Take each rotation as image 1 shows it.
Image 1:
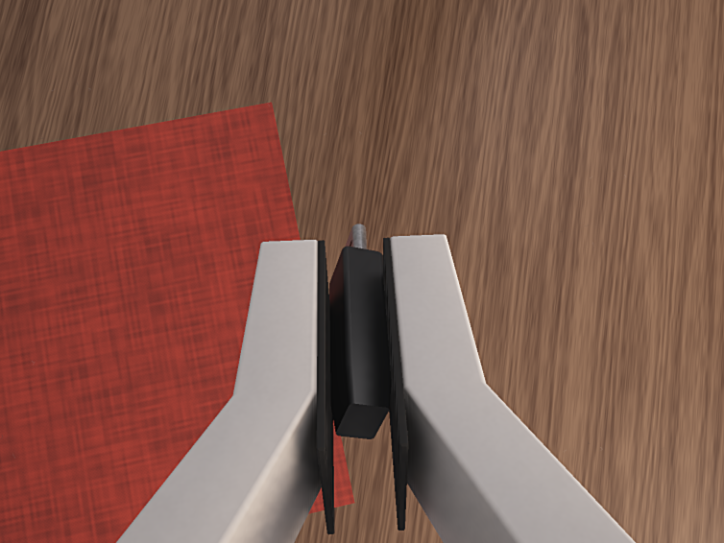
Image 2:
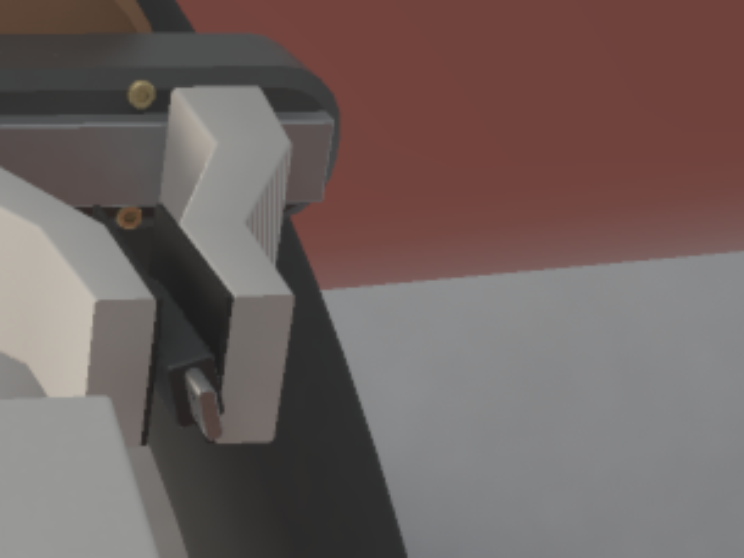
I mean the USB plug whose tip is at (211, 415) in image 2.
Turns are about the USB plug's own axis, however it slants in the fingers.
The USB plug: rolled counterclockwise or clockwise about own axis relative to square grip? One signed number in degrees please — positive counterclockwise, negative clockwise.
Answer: -17
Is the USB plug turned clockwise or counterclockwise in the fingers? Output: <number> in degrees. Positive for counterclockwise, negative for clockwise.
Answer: -17
